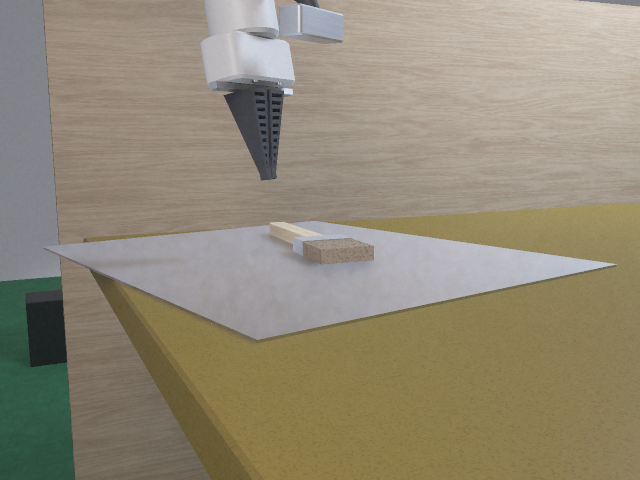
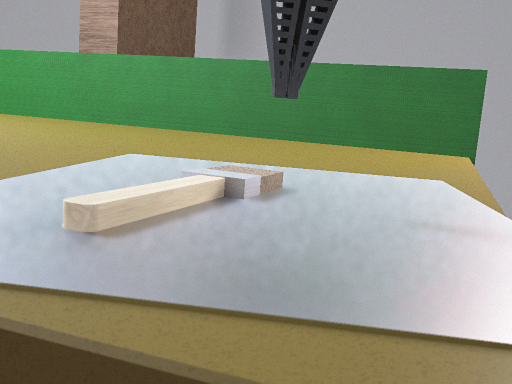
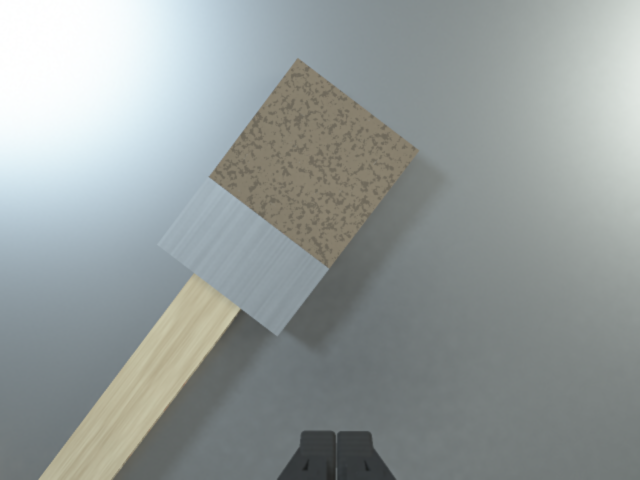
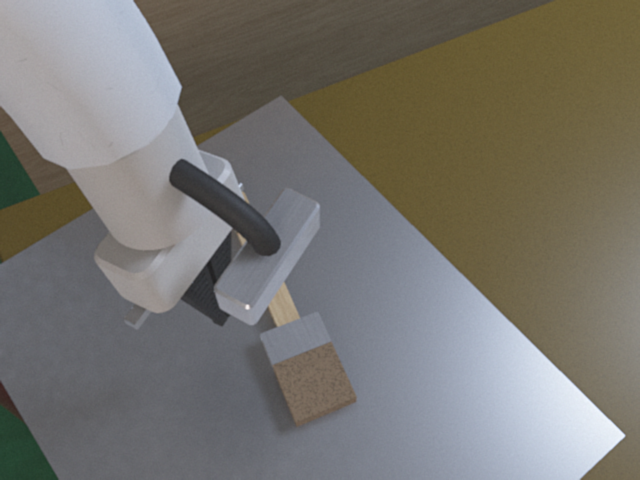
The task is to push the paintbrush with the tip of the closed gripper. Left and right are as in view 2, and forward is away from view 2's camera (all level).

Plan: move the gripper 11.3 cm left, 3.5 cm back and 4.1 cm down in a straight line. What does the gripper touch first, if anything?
Nothing
